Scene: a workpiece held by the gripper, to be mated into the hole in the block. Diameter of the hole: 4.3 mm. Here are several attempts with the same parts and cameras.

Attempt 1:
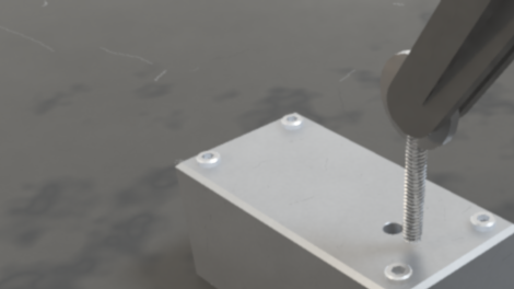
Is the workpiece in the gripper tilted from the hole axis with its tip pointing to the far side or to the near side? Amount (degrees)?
far side, 3 degrees
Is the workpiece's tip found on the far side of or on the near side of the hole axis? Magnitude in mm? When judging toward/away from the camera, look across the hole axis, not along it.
near side, 7 mm
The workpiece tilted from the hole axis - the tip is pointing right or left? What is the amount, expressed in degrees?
left, 3 degrees
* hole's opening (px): (393, 228)

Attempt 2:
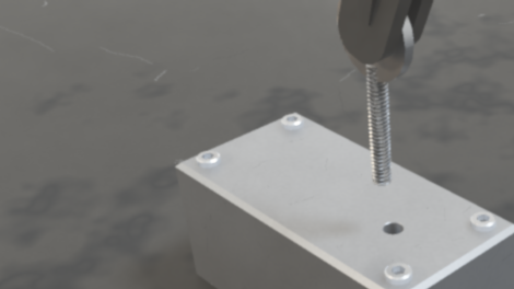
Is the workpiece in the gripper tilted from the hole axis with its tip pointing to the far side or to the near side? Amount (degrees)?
0 degrees
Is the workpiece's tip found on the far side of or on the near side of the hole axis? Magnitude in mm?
0 mm
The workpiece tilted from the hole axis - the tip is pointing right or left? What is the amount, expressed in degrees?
0 degrees
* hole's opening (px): (393, 228)

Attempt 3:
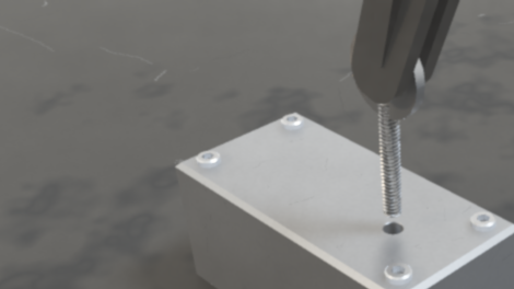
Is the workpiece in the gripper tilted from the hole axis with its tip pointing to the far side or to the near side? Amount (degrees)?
0 degrees
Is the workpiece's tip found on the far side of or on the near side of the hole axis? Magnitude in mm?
0 mm
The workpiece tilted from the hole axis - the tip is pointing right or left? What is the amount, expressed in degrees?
0 degrees
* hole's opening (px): (393, 228)

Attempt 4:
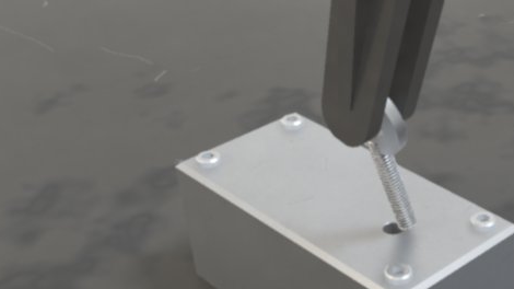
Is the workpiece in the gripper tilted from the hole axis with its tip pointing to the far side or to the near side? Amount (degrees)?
far side, 14 degrees
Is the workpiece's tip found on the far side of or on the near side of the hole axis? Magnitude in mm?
0 mm
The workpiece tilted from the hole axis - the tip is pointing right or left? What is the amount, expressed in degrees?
right, 12 degrees
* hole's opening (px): (393, 228)

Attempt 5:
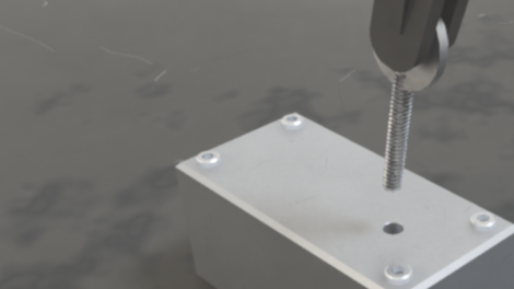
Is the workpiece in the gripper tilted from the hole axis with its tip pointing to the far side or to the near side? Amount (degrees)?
0 degrees
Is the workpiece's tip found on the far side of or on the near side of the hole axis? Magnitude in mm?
0 mm
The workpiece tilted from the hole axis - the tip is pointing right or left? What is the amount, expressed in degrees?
left, 8 degrees
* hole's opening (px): (393, 228)

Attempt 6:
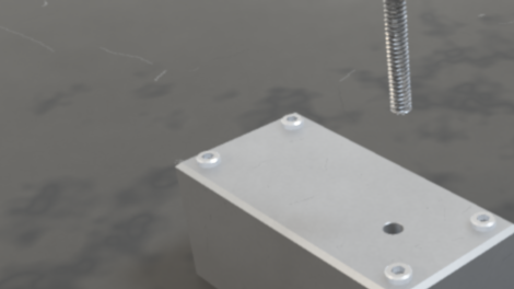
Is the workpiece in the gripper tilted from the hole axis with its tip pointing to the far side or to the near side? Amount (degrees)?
0 degrees
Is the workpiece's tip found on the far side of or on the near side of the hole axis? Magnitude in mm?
near side, 1 mm
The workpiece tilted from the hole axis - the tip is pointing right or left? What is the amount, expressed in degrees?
right, 2 degrees
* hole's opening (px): (393, 228)

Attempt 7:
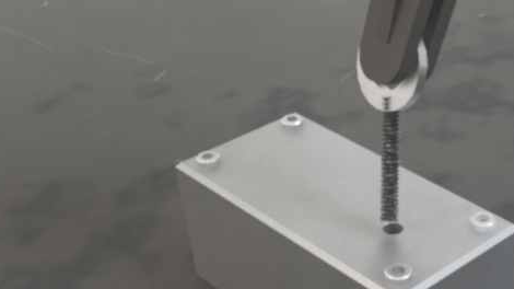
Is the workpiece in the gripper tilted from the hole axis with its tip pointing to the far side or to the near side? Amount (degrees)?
near side, 25 degrees
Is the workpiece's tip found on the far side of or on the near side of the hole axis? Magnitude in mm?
near side, 2 mm
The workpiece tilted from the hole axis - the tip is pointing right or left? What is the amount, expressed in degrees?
left, 3 degrees
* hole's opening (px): (393, 228)

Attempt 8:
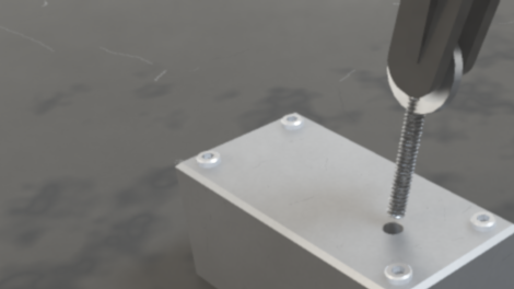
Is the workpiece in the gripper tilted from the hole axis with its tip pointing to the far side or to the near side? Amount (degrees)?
near side, 13 degrees
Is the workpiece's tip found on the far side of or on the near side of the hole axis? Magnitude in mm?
far side, 2 mm
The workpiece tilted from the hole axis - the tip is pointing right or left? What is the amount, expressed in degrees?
left, 12 degrees
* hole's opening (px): (393, 228)
